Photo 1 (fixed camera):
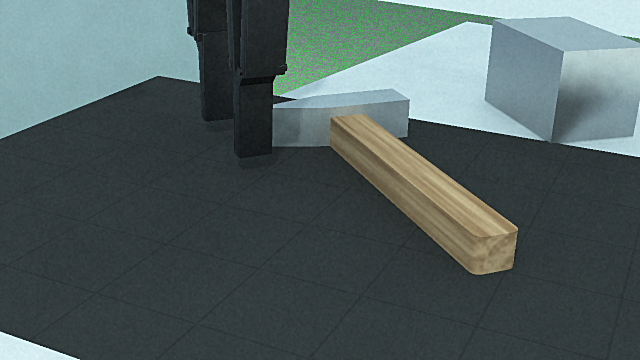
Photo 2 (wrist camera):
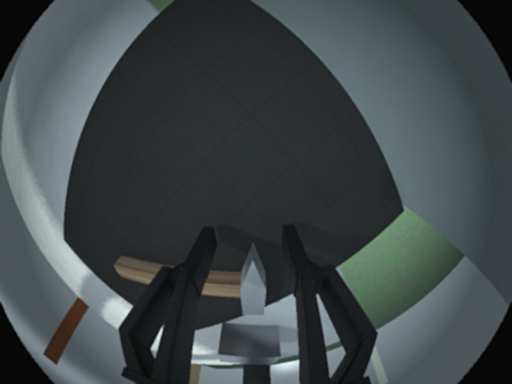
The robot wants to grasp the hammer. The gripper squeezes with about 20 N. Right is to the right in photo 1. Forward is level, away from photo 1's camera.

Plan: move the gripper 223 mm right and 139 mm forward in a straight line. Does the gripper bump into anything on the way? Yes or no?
Yes
